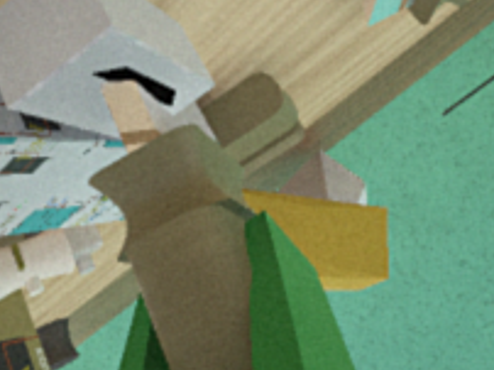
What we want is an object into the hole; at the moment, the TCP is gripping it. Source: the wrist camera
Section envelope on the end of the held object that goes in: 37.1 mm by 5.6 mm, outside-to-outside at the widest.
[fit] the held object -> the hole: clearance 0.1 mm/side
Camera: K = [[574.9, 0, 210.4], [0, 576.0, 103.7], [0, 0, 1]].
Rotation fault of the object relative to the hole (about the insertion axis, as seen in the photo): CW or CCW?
CW
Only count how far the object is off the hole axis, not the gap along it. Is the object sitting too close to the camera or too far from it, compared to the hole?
Too close
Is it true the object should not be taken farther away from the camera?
No
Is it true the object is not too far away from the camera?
Yes
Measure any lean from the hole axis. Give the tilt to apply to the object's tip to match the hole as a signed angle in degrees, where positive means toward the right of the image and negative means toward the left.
-2.8°
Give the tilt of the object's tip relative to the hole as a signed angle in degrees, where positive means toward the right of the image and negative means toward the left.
+2.8°
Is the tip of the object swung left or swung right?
It's swung right.
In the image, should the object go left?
No
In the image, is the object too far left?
Yes
